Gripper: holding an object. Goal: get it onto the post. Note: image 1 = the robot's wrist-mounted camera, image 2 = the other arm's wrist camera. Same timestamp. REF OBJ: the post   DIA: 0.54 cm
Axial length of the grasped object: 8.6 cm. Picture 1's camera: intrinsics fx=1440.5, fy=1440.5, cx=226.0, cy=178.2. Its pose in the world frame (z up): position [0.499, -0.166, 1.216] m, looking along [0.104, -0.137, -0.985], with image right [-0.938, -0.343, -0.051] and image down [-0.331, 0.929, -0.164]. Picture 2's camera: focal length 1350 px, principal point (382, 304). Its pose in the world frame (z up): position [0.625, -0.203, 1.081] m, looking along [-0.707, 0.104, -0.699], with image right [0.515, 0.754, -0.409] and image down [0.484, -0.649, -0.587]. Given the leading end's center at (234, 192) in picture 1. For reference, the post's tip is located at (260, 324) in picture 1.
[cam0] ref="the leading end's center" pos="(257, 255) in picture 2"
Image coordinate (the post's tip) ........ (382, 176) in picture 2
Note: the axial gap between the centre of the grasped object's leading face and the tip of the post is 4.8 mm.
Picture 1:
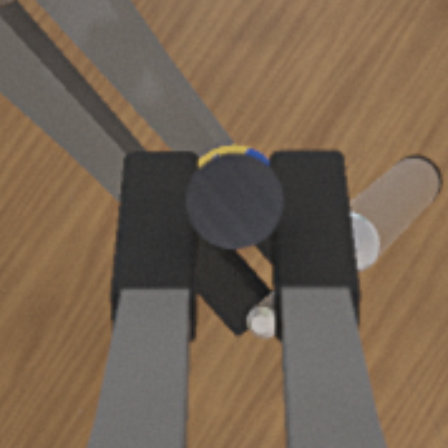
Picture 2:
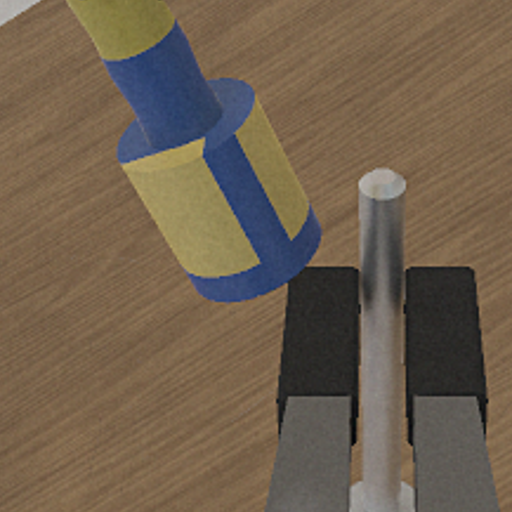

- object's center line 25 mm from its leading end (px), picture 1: (234, 194)
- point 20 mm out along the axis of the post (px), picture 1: (220, 361)
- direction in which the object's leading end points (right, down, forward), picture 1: [0.01, 0.00, 1.00]
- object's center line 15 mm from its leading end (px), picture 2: (192, 137)
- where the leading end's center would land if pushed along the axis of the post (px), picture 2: (260, 290)
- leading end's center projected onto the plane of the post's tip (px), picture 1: (243, 187)
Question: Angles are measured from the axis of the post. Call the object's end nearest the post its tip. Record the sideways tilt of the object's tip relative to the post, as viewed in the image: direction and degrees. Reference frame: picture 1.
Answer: Left, 18°
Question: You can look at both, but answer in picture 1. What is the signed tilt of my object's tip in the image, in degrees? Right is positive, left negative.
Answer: -18°
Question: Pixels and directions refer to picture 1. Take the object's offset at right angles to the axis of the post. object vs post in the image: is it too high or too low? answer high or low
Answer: high
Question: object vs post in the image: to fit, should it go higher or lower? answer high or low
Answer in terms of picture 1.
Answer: low
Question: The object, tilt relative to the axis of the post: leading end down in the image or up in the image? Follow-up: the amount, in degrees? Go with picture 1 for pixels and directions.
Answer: down, 11 degrees
